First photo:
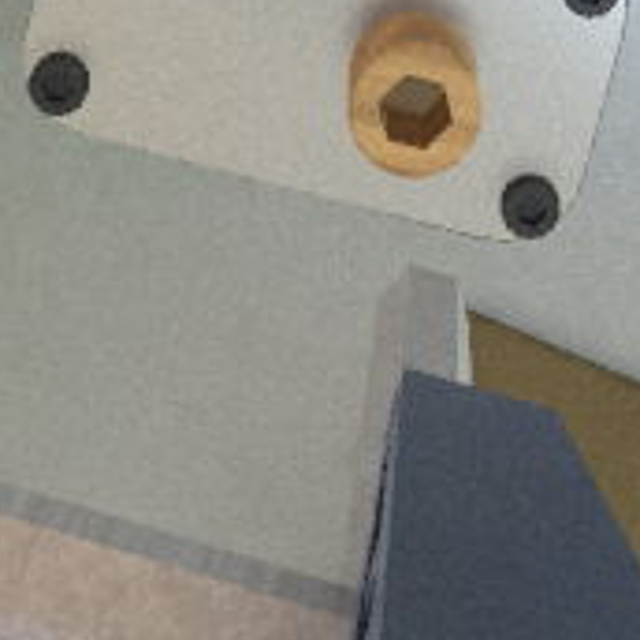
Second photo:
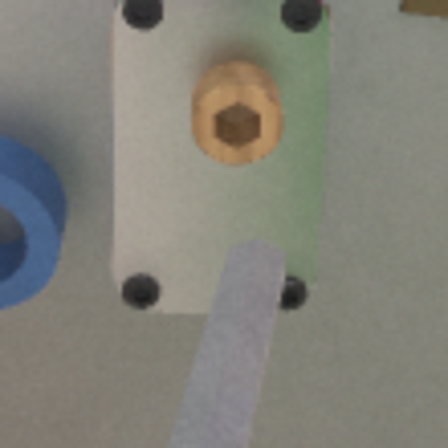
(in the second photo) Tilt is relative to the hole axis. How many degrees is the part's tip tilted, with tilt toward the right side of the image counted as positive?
11°
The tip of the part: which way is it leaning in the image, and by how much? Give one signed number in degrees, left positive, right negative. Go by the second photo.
-11°
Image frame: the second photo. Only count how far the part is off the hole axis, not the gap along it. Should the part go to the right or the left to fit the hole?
It should go to the left.
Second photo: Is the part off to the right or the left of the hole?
It's off to the right.
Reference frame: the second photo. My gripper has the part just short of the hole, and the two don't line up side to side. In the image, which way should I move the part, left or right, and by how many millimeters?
Left, 1 mm
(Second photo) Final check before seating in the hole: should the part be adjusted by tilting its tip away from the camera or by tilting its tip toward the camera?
It should be adjusted by tilting its tip 4° away from the camera.
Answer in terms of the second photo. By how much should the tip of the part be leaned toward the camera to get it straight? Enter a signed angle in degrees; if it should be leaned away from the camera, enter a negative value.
-4°
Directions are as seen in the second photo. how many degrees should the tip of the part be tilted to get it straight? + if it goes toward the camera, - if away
-4°
